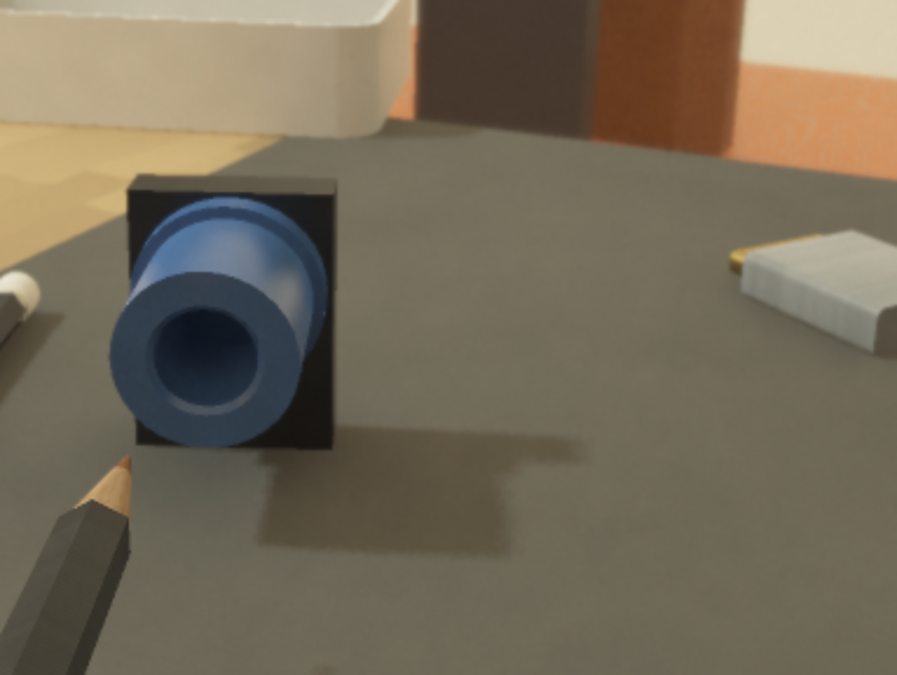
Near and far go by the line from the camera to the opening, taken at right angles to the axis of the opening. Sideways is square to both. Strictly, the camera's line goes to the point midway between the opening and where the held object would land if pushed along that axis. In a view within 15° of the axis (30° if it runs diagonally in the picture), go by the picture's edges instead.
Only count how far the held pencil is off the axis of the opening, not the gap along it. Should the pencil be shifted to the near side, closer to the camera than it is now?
Yes
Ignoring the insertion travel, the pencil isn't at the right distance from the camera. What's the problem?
It's too far from the camera.
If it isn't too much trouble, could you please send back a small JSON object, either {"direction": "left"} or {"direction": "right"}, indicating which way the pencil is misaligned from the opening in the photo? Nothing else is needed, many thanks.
{"direction": "left"}
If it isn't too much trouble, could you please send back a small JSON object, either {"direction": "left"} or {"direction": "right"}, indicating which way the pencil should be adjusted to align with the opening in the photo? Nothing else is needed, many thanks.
{"direction": "right"}
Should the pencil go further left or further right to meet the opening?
right
